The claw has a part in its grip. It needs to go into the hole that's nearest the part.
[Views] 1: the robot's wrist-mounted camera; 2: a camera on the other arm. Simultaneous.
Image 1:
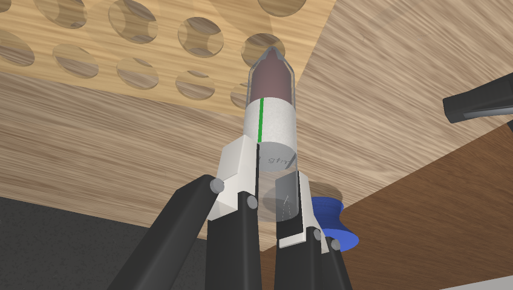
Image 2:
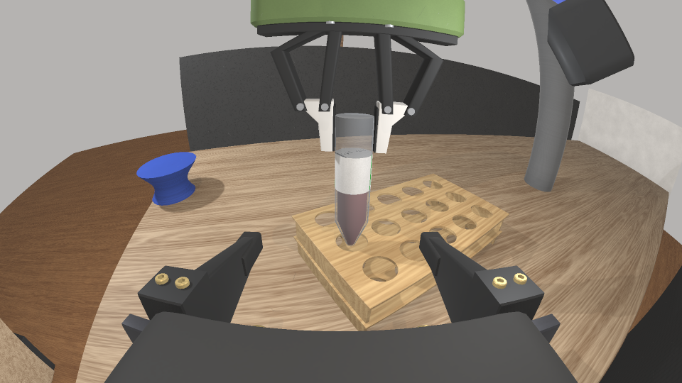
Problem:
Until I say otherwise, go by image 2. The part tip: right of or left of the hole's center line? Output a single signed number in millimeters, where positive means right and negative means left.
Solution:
-0.9
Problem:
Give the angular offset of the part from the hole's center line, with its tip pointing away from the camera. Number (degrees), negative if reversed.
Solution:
-3
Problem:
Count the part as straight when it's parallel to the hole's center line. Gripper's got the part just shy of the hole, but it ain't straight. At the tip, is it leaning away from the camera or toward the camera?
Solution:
Toward
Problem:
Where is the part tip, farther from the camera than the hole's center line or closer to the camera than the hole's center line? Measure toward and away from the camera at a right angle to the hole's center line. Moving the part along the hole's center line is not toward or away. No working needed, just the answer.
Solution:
closer
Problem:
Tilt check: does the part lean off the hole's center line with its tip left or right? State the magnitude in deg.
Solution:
right, 1 degree
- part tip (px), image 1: [272, 50]
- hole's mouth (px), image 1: [263, 53]
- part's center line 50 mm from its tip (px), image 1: [270, 113]
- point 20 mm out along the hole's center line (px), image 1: [262, 74]
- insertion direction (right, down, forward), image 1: [0.02, -0.79, 0.61]
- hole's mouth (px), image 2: [351, 240]
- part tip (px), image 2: [350, 243]
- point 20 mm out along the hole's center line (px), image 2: [353, 221]
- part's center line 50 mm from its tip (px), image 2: [352, 187]
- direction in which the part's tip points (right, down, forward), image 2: [-0.01, 0.90, 0.43]
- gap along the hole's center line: 2.0 mm
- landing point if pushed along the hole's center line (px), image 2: [350, 245]
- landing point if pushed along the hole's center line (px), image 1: [272, 48]
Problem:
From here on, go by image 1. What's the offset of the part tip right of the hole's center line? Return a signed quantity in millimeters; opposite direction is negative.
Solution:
5.6
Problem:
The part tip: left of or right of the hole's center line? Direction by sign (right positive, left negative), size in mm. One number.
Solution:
5.6
